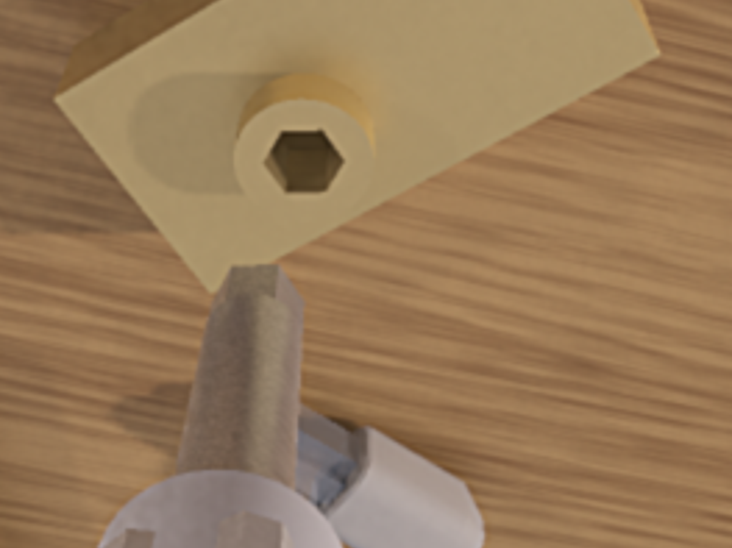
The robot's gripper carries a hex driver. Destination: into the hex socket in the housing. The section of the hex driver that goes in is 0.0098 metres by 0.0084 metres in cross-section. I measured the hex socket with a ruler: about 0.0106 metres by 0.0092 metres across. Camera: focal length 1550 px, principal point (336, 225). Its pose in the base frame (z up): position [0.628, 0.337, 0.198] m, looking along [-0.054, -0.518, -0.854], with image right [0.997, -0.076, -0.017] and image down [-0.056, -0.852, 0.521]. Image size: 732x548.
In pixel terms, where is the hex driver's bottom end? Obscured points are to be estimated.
(257, 300)
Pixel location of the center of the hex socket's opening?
(303, 162)
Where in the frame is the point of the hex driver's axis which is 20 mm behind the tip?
(247, 382)
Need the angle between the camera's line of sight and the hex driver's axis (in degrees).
22
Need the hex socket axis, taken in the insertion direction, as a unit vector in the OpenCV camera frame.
[0.02, -0.52, 0.85]
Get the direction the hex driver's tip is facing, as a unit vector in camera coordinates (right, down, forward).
[0.00, -0.33, 0.94]
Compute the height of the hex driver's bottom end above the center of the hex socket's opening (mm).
40.5
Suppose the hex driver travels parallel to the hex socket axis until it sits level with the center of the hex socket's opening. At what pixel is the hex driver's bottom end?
(277, 120)
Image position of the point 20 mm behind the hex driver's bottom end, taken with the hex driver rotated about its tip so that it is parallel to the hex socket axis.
(244, 421)
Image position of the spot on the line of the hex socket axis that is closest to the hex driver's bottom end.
(290, 347)
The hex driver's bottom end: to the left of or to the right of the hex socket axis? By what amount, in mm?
3.9 mm left
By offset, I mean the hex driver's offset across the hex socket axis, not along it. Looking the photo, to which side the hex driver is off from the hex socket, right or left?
Left
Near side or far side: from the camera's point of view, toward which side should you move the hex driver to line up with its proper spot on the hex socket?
Far side
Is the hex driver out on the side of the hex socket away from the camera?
No
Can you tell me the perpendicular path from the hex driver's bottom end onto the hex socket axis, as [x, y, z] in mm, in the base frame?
[2.9, -6.2, 0.0]
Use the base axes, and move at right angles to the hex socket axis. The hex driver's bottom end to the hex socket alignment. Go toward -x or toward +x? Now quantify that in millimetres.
2.9 mm +x
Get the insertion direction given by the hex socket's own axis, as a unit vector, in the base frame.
[0.00, 0.00, -1.00]
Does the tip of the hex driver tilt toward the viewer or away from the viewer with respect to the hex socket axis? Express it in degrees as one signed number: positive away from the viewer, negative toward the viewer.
12
